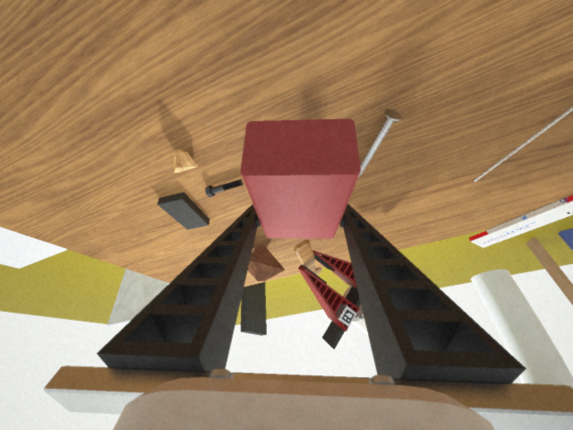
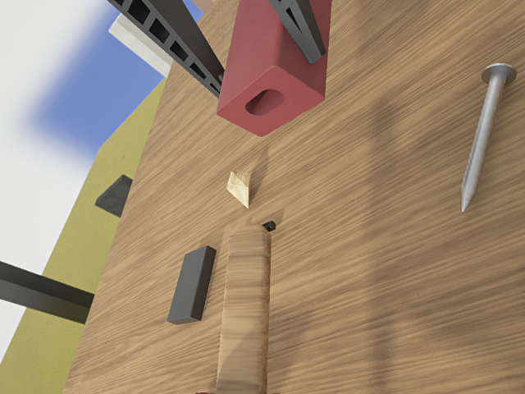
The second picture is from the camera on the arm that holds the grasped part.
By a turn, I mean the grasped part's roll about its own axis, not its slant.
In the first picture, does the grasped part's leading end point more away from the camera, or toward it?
Toward

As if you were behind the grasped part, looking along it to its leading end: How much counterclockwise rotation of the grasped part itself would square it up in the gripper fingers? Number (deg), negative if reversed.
-23
